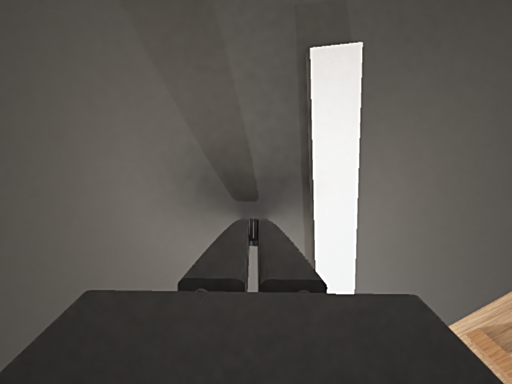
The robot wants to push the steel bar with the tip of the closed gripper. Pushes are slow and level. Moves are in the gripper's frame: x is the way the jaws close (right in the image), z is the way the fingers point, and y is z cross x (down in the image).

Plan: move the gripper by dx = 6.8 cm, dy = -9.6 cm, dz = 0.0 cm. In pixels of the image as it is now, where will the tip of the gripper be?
(362, 84)

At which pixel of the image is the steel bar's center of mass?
(332, 215)

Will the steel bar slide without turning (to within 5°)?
No.
